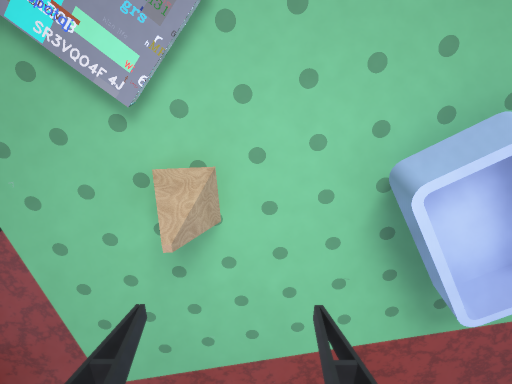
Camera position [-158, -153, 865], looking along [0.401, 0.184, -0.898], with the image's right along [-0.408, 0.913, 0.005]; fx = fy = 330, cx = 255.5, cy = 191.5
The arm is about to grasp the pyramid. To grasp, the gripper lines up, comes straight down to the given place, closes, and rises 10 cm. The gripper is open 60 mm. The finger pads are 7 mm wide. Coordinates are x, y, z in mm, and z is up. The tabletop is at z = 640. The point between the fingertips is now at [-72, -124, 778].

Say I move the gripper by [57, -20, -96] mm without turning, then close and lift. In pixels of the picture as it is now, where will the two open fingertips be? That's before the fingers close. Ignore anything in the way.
[135, 250] and [224, 251]

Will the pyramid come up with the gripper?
No
